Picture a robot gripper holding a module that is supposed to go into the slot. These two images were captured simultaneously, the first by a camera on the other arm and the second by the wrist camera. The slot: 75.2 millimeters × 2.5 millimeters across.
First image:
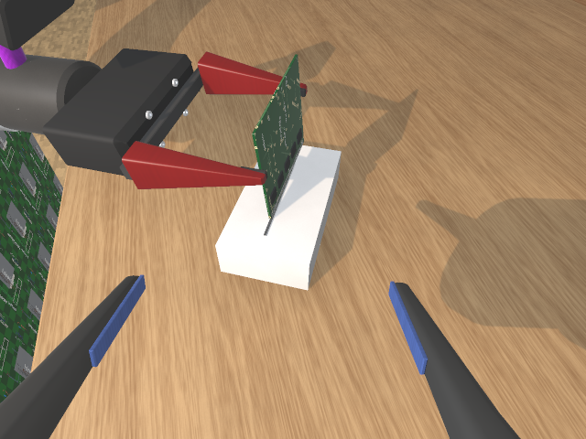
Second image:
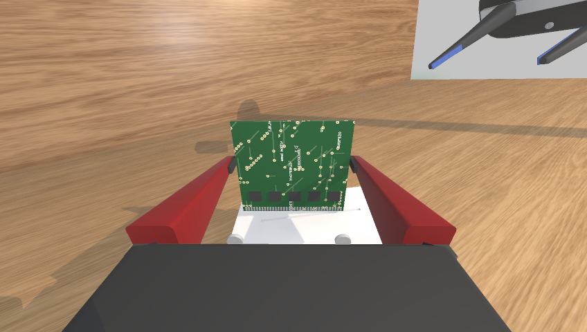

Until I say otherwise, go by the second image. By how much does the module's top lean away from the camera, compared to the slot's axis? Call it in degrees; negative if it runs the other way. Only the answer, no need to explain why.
-3

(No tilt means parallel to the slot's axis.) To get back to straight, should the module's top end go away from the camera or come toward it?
Away

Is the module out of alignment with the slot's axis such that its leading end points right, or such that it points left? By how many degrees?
6 degrees left

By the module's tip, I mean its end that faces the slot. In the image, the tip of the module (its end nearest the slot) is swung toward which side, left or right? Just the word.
left

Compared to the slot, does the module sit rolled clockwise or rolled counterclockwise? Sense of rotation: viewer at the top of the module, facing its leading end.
clockwise

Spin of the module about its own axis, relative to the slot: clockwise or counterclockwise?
clockwise

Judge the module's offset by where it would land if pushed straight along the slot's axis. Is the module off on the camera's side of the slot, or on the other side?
the other side
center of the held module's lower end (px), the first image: [287, 177]
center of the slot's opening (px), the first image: [281, 194]
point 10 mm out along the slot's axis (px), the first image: [281, 183]
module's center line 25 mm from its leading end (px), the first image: [284, 149]
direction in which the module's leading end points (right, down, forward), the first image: [0.08, 0.61, 0.79]
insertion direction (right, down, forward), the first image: [0.00, 0.68, 0.74]
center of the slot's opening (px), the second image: [310, 214]
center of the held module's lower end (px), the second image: [293, 210]
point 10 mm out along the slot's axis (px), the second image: [309, 203]
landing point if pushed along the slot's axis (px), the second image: [294, 215]
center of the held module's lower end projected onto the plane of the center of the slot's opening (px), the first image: [287, 183]
